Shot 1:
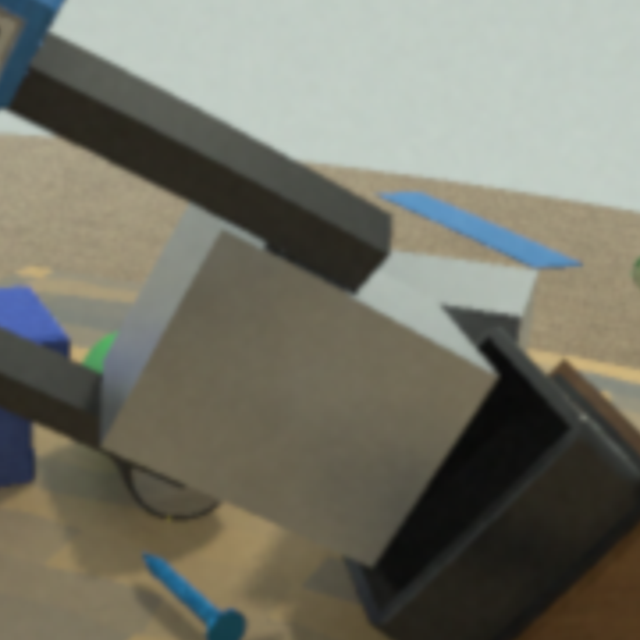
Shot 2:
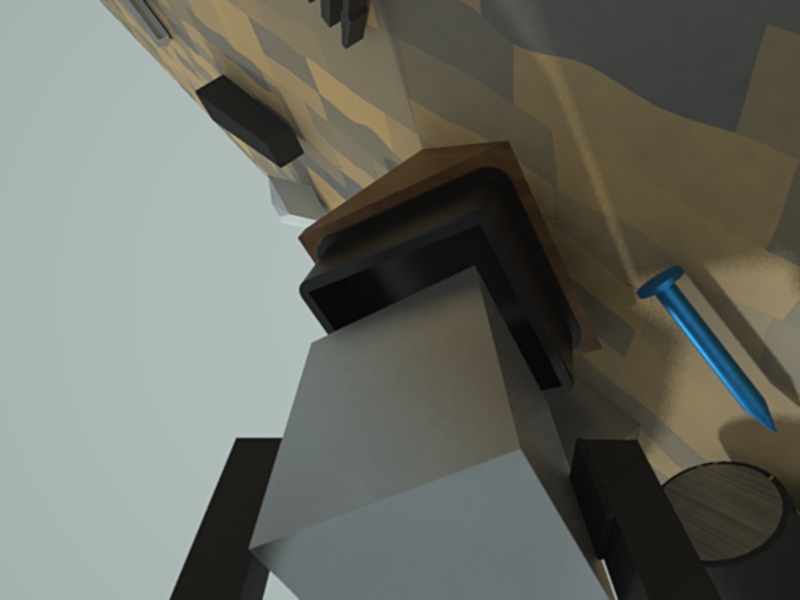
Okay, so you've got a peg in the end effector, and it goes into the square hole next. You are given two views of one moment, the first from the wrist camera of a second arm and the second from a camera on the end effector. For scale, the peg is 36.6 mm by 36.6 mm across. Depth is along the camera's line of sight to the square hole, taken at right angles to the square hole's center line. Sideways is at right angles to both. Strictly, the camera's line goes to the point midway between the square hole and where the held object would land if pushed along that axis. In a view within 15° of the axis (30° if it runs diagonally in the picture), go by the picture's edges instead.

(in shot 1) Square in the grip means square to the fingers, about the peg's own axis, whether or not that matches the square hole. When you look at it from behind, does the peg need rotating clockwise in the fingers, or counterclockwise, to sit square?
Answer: clockwise

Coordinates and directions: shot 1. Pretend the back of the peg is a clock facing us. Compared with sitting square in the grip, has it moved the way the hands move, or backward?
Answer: It has moved backward, 28.0°.

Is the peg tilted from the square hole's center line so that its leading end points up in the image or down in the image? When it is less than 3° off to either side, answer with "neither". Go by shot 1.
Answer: Up

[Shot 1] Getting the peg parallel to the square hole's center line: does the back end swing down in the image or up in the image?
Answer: Up

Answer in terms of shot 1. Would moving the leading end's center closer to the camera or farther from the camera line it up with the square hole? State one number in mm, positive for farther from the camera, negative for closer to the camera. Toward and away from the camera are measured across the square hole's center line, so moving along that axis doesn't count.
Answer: -3.2

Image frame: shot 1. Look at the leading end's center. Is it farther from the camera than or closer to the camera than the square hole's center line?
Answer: Farther

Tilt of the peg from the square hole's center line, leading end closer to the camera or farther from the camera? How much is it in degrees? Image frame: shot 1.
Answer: 3.0° closer

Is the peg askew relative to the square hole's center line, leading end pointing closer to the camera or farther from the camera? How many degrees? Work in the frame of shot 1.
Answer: 3.0° closer
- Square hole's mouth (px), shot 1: x=438, y=463
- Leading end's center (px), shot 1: x=406, y=427
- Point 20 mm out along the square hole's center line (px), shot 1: x=356, y=392
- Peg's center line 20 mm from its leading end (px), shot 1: x=304, y=375
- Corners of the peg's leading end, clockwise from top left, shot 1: x=437, y=302, x=497, y=376, x=371, y=567, x=332, y=468
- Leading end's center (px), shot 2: x=432, y=373
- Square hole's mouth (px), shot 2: x=433, y=338
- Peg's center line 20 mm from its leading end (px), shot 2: x=436, y=440
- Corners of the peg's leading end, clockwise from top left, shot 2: x=311, y=342, x=474, y=265, x=546, y=401, x=397, y=459
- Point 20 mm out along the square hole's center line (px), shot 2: x=414, y=403
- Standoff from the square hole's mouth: 7.5 mm
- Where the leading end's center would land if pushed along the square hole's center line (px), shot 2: x=438, y=350
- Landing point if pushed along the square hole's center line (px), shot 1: x=435, y=452

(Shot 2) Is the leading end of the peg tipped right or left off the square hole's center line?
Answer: Left

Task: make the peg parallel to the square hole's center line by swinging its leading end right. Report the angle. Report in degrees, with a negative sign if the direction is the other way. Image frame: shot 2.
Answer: 11.1
